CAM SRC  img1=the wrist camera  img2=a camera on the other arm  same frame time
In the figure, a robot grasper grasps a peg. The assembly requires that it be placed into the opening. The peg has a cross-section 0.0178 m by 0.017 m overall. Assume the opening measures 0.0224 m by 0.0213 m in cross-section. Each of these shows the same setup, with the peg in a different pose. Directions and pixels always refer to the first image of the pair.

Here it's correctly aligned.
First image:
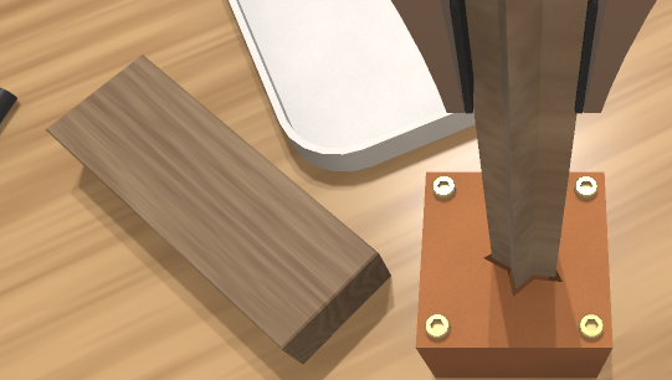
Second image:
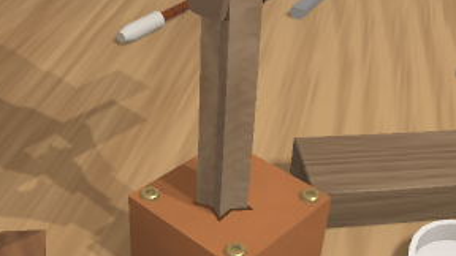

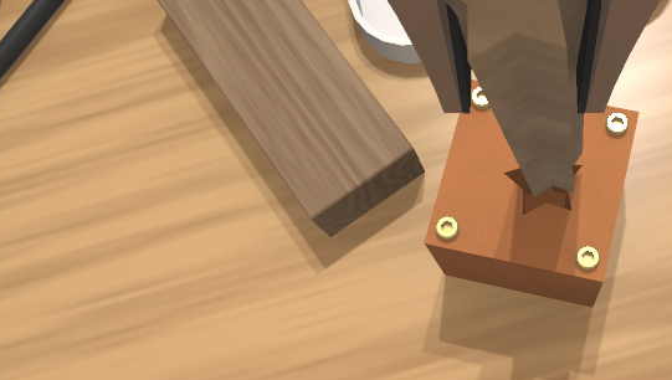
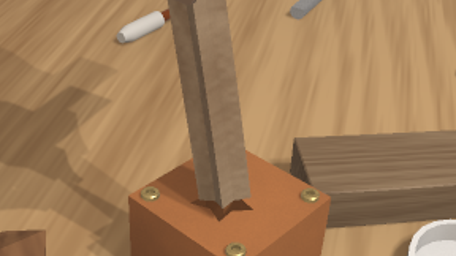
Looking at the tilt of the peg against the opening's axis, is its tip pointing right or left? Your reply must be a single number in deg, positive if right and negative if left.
3
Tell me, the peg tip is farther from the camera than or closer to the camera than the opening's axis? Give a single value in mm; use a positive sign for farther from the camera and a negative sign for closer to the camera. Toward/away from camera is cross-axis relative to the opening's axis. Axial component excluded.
2.1
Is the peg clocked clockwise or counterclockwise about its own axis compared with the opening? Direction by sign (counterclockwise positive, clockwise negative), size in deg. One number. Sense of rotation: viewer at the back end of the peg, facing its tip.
0
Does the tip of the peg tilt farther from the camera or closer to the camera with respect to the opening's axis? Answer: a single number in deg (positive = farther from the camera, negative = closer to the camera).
13
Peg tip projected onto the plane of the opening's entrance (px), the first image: [551, 174]

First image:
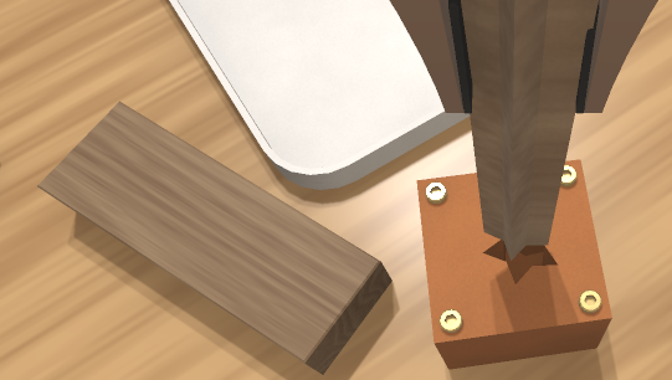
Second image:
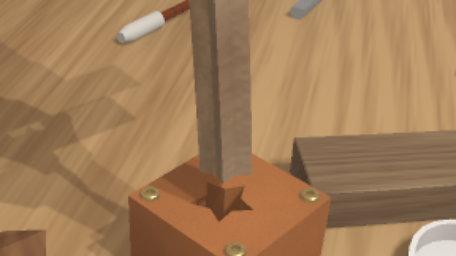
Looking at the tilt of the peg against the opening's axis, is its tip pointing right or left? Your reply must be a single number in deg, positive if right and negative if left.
-1
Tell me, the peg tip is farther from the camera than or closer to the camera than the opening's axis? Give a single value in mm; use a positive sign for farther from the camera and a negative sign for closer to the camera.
-0.1
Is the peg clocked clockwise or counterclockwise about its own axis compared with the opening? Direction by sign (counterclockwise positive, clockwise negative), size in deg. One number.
-2
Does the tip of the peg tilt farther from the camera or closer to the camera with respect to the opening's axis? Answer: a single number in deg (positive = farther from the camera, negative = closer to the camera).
5
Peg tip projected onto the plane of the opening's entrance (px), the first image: [518, 247]

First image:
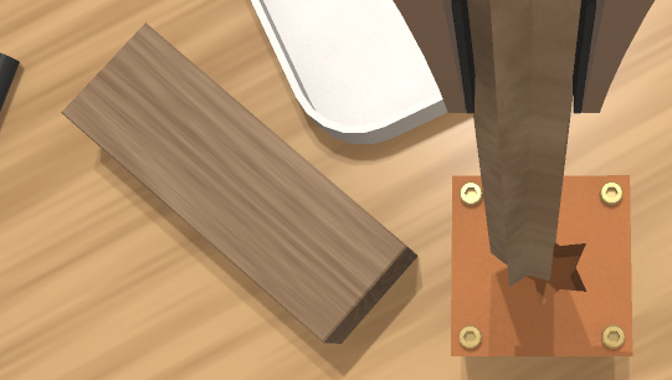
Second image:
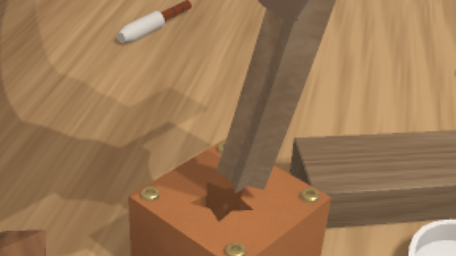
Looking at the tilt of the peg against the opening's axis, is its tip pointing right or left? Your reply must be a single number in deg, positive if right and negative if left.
0
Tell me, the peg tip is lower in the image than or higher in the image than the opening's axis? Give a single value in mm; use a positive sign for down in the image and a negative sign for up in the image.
-1.6
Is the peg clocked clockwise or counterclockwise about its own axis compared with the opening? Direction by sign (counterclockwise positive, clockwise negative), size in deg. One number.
-9
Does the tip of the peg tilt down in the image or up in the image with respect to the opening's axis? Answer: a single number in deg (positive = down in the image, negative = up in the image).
14
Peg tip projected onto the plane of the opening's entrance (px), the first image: [525, 262]

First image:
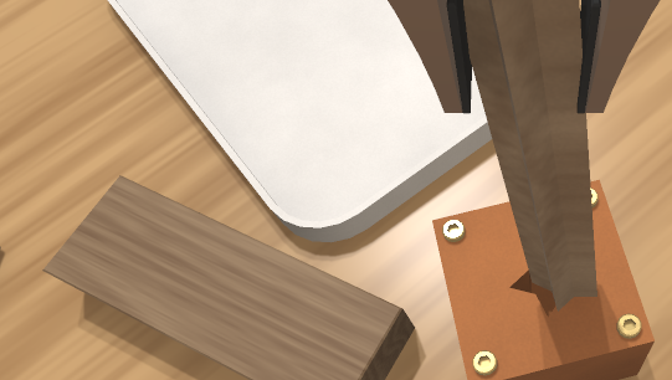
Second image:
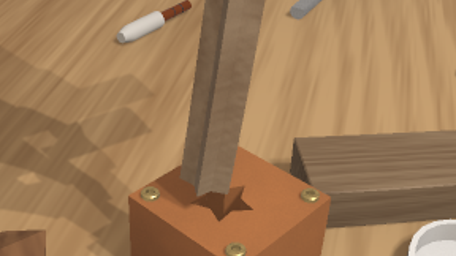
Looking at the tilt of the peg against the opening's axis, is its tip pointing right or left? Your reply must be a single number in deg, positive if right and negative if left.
5
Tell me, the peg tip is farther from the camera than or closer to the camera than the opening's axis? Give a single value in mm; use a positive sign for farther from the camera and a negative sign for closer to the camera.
-3.8
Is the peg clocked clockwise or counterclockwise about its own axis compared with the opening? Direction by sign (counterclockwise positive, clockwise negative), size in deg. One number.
-13
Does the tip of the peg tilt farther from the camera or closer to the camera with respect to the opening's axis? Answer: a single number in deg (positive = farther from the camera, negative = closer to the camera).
-3
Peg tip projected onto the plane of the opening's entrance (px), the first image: [566, 290]
